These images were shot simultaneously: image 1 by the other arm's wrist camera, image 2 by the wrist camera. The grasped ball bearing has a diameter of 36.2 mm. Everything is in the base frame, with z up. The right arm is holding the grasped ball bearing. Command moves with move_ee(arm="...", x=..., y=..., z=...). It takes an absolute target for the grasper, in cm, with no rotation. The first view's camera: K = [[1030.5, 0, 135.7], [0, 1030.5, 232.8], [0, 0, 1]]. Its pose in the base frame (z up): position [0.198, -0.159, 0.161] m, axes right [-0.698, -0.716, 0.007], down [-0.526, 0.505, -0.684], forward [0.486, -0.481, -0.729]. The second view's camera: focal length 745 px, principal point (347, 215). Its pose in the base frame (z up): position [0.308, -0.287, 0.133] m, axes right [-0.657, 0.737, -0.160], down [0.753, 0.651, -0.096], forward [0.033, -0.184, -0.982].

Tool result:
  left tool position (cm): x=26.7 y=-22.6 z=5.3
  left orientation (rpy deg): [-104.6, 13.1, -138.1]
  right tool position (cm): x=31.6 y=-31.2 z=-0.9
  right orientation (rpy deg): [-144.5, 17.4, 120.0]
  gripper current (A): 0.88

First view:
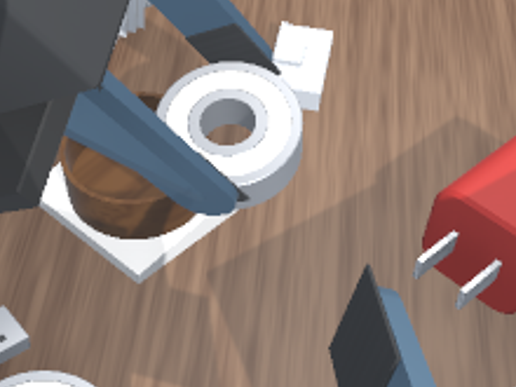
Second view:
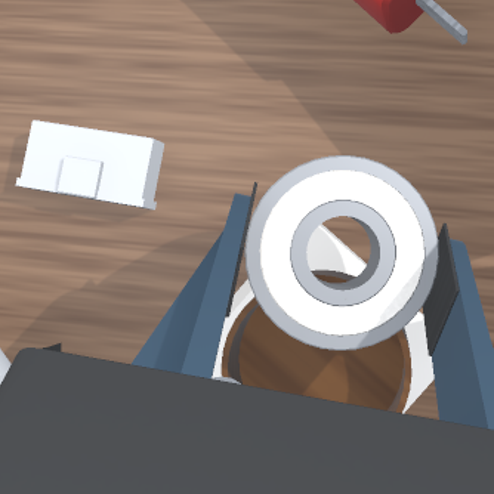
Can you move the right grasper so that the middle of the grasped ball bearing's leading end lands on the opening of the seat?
move_ee(arm="right", x=33.8, y=-30.0, z=-1.5)

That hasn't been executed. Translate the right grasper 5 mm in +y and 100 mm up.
move_ee(arm="right", x=31.6, y=-30.7, z=9.1)
